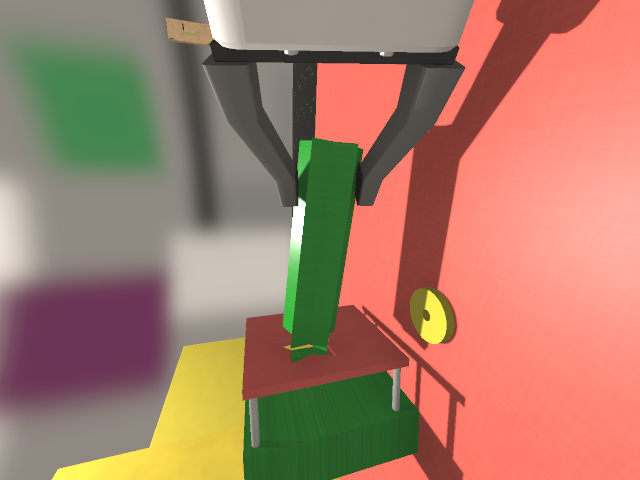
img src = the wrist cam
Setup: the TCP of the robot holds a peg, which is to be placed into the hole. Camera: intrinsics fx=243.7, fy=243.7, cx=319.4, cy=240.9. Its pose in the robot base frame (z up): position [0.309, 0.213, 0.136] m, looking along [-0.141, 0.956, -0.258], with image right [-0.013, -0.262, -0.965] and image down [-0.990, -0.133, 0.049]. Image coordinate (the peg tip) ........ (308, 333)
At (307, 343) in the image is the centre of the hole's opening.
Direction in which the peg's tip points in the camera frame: [-0.12, 0.95, 0.27]
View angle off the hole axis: 59°
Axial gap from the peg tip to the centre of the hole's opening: 10.1 mm
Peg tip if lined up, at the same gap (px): (306, 330)
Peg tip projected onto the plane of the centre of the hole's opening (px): (308, 346)
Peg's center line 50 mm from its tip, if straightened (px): (307, 267)
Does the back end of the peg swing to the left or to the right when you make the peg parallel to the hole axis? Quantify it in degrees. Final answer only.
Left, 7°
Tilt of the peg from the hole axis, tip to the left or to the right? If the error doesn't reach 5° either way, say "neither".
Left
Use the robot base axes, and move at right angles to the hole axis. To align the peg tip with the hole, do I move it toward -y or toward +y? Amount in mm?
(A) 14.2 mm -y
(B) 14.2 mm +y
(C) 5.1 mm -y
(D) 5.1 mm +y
D
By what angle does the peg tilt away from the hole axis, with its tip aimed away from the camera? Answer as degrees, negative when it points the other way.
8
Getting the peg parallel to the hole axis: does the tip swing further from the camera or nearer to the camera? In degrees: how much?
Nearer, 8°
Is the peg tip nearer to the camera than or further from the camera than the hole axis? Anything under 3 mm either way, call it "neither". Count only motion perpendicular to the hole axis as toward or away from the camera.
Nearer
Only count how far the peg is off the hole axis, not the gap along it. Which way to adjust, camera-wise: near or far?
Far.
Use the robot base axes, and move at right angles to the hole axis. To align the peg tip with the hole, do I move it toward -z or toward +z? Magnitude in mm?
+z, 0.3 mm
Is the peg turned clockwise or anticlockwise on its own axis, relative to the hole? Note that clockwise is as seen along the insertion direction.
Clockwise
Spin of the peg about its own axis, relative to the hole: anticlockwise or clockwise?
Clockwise
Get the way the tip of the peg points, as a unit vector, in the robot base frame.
[-0.98, 0.17, 0.09]
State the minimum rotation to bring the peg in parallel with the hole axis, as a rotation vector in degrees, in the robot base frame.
[0, -5, 10]
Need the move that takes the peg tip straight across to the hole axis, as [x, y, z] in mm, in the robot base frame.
[0.0, 5.1, 0.3]
